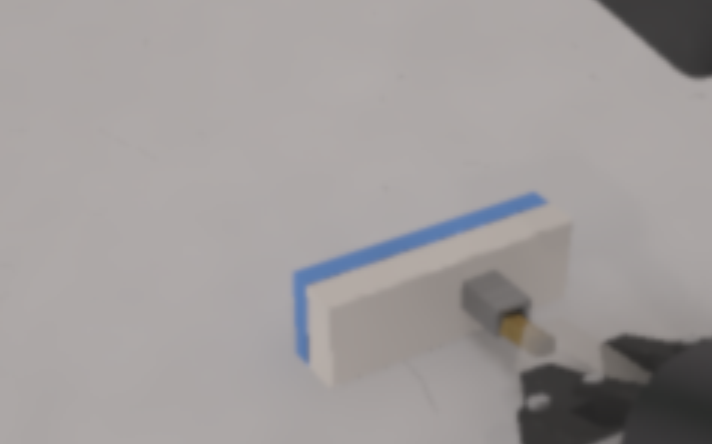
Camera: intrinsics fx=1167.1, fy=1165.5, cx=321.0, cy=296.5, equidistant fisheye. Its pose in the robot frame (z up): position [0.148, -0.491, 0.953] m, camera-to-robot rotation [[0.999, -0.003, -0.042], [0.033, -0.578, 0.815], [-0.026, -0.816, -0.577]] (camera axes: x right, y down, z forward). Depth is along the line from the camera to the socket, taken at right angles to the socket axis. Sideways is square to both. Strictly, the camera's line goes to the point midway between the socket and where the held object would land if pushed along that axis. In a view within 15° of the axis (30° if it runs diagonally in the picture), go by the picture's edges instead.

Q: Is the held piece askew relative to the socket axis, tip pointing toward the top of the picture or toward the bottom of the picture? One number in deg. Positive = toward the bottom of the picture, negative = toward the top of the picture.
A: 6
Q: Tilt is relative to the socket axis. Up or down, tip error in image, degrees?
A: Down 6°
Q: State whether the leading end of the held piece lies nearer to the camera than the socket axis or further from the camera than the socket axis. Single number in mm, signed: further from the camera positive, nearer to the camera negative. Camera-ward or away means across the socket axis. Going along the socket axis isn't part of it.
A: -2
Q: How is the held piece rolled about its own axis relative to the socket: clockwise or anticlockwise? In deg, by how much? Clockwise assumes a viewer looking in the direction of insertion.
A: Unclear from this view: probably between 36° clockwise and 8° anticlockwise. I'd look again from closer, or from another side.
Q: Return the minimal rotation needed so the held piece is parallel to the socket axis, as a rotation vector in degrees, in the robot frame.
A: [3, 2, -4]
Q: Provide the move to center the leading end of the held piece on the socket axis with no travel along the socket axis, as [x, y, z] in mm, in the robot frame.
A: [2.1, 1.3, -0.1]
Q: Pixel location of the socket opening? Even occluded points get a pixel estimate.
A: [514, 318]
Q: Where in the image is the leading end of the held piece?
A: [509, 323]
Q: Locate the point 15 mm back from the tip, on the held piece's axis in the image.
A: [550, 350]
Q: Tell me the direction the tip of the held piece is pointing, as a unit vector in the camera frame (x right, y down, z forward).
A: [-0.55, -0.41, 0.73]
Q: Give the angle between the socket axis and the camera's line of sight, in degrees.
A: 52
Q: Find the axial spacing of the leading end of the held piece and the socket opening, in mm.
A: 1
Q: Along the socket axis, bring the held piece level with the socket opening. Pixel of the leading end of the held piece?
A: [506, 321]
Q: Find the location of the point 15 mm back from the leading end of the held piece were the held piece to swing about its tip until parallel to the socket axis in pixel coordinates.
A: [546, 355]
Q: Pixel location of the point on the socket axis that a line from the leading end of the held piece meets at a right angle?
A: [517, 321]
